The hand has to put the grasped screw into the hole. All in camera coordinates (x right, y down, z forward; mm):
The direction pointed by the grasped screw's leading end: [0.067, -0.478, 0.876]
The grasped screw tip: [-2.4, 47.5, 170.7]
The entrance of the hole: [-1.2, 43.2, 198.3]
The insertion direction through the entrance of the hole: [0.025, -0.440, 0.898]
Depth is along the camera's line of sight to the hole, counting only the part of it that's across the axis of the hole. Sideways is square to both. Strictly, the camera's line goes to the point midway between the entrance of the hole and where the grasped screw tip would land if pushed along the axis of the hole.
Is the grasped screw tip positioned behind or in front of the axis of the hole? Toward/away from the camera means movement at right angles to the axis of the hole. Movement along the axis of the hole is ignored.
In front

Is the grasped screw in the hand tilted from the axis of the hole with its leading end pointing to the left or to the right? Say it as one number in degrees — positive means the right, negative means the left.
2

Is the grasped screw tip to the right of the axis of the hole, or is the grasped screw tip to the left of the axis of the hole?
Left

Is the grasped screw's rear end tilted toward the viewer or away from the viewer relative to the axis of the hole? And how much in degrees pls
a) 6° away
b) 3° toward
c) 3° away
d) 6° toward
c
